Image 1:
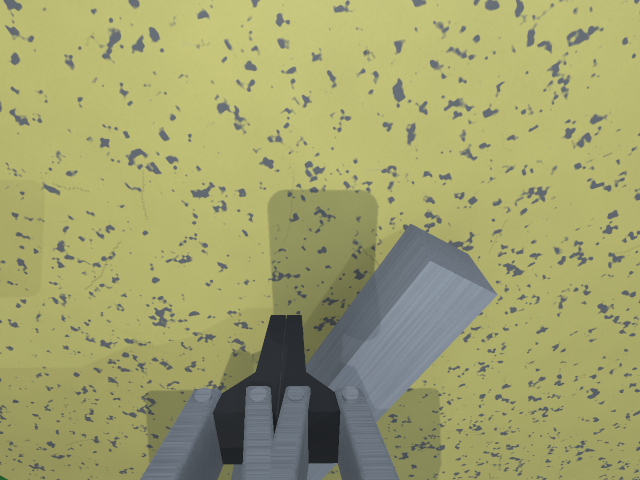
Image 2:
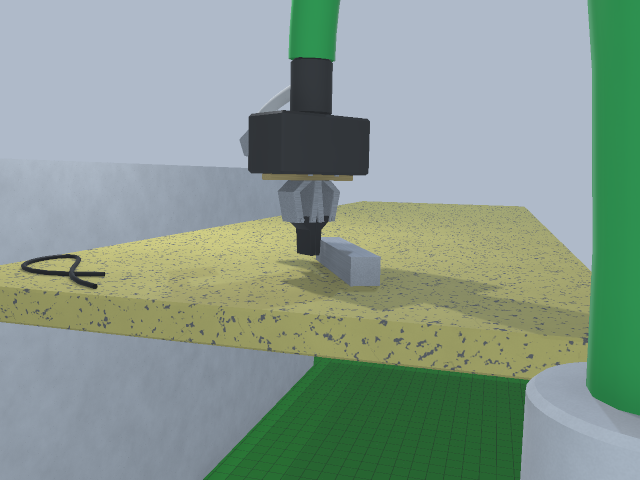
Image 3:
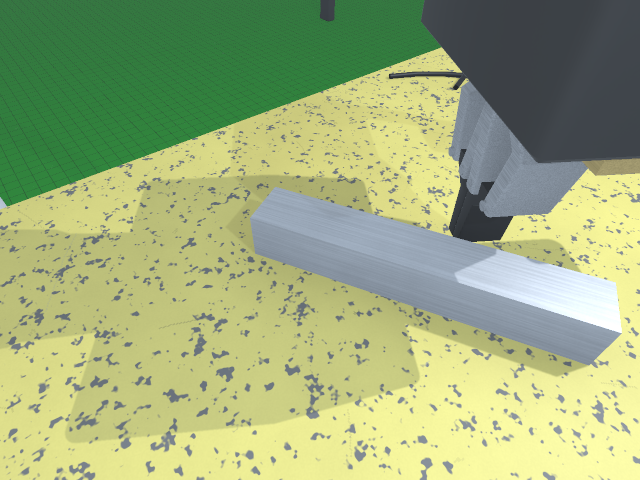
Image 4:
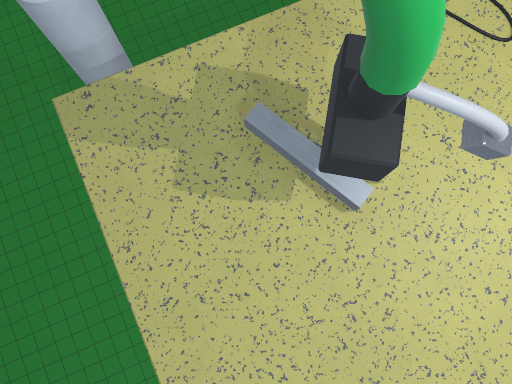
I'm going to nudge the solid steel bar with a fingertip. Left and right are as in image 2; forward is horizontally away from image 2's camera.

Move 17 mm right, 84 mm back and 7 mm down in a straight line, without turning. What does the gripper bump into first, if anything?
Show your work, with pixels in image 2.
Path of the gripper's tip: (308, 254) to (325, 275)
Height above the table: 14 mm to 7 mm
Nothing is in the way.
Answer: Nothing
